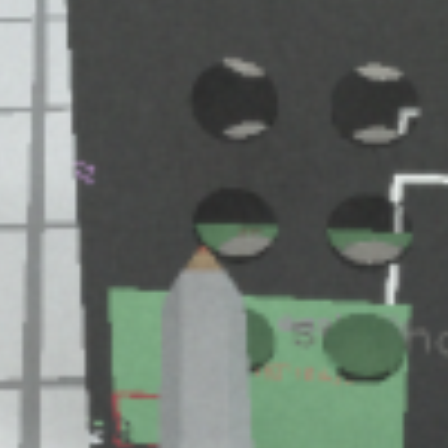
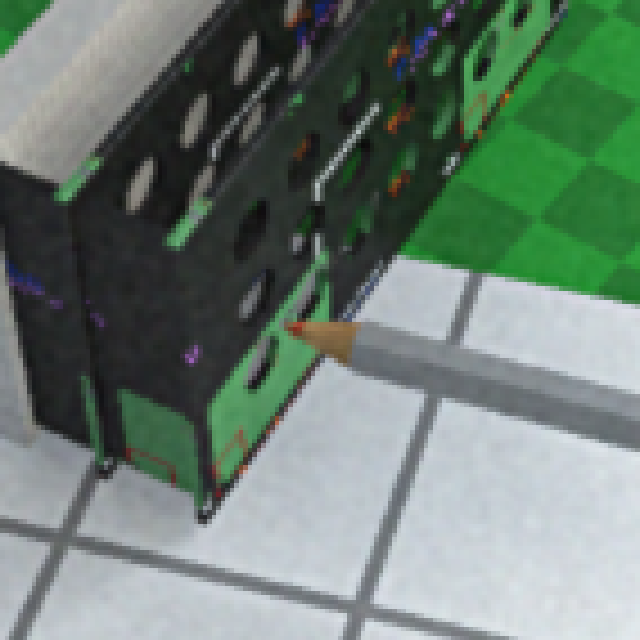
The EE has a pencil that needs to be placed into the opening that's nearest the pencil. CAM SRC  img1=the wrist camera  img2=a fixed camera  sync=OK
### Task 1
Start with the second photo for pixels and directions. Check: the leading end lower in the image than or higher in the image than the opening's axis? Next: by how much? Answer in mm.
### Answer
2 mm lower
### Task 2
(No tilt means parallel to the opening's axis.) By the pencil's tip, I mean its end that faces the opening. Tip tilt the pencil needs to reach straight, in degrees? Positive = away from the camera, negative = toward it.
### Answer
+5°
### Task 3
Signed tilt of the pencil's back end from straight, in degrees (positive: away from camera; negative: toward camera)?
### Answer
+5°
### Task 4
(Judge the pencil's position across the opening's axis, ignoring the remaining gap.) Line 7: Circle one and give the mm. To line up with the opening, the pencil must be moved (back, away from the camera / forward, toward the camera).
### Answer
Back, away from the camera, 2 mm
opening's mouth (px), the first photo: [234, 226]
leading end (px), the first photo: [202, 250]
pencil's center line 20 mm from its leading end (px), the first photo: [203, 341]
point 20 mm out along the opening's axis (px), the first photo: [211, 311]
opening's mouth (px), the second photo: [257, 298]
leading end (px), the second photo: [284, 326]
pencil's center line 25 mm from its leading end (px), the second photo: [443, 369]
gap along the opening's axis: 6 mm
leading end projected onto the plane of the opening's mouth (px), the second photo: [247, 311]
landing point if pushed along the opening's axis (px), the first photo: [210, 224]
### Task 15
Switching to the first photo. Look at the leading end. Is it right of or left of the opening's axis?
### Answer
left
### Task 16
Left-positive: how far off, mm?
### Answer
3 mm
